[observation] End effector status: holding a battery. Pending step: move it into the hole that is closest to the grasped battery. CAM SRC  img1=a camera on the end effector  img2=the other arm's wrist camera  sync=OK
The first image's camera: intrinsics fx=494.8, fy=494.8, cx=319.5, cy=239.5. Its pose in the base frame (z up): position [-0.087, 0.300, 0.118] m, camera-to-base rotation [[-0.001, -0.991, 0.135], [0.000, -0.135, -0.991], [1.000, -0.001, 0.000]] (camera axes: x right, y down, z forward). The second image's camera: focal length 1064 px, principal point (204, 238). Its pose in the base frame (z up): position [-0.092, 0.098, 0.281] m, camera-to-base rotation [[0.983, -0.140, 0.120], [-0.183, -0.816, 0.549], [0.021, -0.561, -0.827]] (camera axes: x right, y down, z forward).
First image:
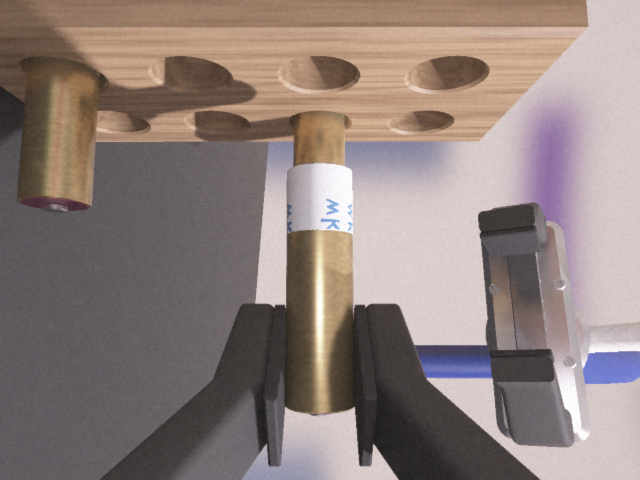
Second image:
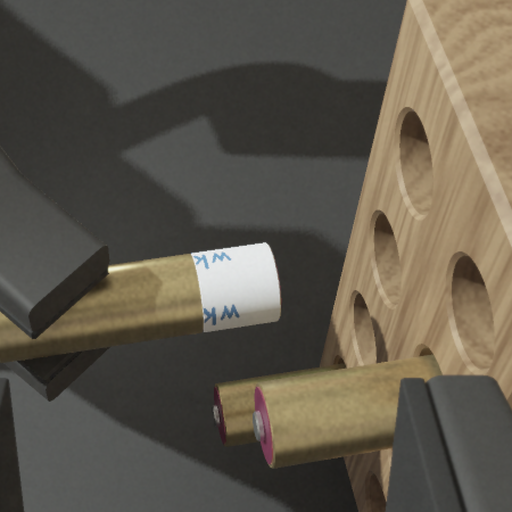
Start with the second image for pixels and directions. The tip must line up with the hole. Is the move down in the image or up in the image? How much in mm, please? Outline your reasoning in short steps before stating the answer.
Tip at (272, 281), hole at (384, 259)
Gap along the axis ≈ 21.3 mm
Pushed straight in, it lands at (386, 264)
Its miss has a component of 5.7 px down in the image
Scale that way ≈ 5.47 px/mm
Offset = 5.7 / 5.47 = 1.0 mm
So: Up, 1.0 mm

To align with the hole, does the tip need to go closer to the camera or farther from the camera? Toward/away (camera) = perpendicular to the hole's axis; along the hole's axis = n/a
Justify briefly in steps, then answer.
The second image: tip at (272, 281), hole at (384, 259)
The first image: tip at (319, 171), hole at (318, 76)
Let g be the gap along the axis, d the offset away from the second image's camera, and s the offset downward in the second image
s ≈ 1.0 mm
In the second image it looks 20.2 mm out along the axis: 0.96 g + 0.28 d = 20.2
In the first image it looks 0.1 mm across the axis (right is positive): -0.86 d - 0.51 s = 0.1
Solving: g = 21.2 mm, d = -0.7 mm
So: Farther
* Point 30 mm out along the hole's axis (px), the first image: (318, 209)
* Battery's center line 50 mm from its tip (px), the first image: (320, 407)
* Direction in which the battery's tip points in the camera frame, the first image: [0.00, -0.99, 0.13]
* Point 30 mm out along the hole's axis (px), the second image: (224, 283)
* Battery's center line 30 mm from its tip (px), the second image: (107, 306)
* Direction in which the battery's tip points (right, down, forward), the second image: [0.98, -0.14, 0.12]
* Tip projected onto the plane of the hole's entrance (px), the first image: (319, 79)
